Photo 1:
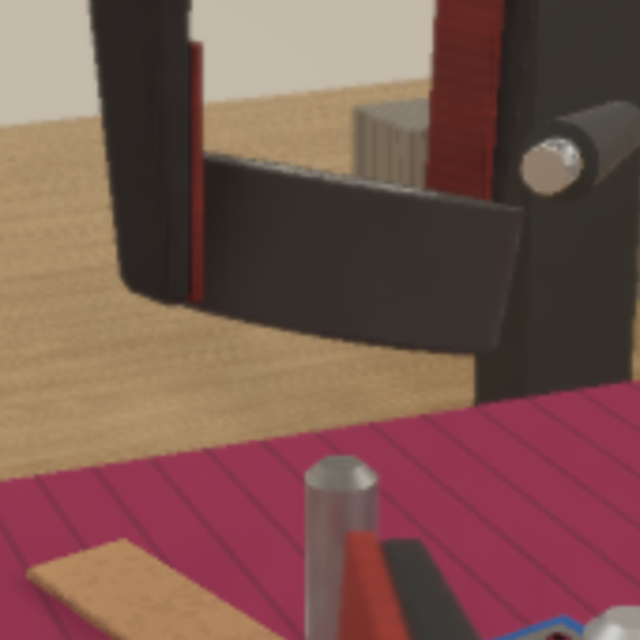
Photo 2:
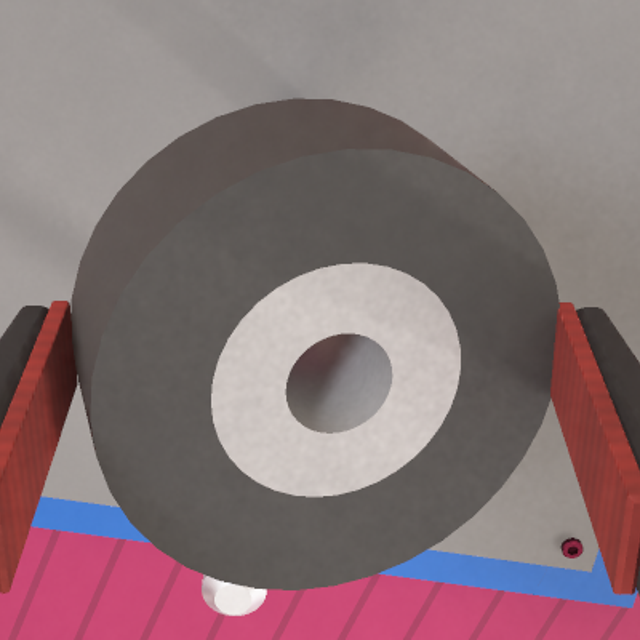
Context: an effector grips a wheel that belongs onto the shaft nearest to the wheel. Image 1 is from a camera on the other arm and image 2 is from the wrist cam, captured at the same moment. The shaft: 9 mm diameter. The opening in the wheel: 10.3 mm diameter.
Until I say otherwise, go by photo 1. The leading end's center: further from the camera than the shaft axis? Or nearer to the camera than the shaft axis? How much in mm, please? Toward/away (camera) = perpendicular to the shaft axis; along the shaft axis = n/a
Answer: further, 4.3 mm
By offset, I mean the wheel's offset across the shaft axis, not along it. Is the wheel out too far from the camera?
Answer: Yes
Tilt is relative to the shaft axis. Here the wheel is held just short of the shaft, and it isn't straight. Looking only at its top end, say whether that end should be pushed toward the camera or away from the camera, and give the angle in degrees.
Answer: Toward the camera, 13.1°
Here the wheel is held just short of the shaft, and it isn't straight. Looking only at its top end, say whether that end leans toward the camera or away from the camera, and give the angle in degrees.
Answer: Away from the camera, 13.1°
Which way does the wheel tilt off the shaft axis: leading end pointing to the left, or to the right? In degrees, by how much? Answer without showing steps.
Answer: left, 11.2°
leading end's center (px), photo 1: (308, 315)
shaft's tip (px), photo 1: (340, 462)
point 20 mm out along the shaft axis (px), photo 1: (340, 308)
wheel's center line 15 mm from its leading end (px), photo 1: (331, 194)
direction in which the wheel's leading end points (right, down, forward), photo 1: [-0.17, 0.97, 0.15]
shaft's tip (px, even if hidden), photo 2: (289, 281)
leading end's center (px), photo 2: (289, 305)
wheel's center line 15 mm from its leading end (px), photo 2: (332, 373)
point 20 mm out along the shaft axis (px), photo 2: (285, 365)
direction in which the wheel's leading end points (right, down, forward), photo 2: [-0.30, -0.35, 0.89]
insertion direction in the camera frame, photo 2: [0.00, -0.38, 0.92]
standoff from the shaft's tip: 17.6 mm
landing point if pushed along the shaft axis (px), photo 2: (292, 237)
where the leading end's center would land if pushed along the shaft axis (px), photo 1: (309, 449)
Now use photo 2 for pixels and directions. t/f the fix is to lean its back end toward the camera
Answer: false
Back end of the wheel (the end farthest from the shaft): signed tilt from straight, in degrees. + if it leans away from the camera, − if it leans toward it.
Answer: -2.0°
